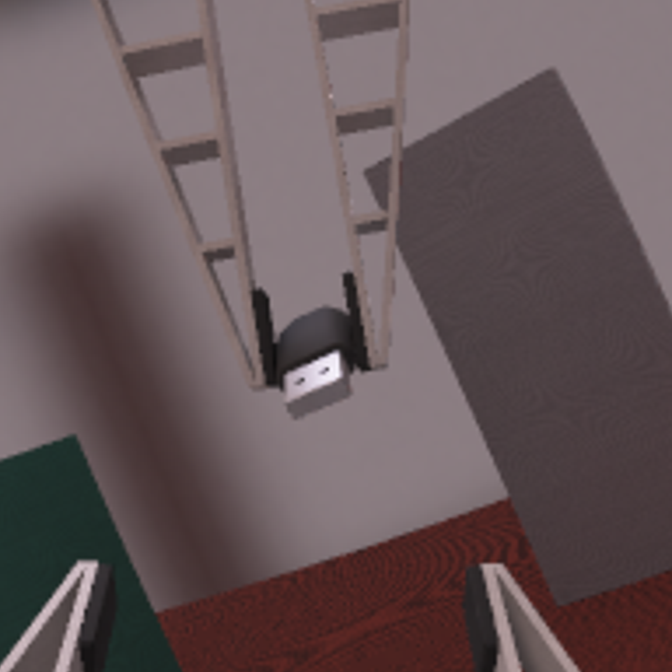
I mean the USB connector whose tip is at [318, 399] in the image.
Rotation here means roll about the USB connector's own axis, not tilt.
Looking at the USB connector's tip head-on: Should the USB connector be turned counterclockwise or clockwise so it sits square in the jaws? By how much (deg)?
Clockwise, 15.2°
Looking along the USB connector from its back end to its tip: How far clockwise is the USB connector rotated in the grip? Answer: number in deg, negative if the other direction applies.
15.2
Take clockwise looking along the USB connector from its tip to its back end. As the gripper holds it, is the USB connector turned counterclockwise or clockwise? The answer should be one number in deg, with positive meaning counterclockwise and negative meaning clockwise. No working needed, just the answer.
15.2
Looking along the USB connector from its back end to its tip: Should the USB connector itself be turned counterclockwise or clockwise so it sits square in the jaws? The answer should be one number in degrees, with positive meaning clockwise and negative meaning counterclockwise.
-15.2
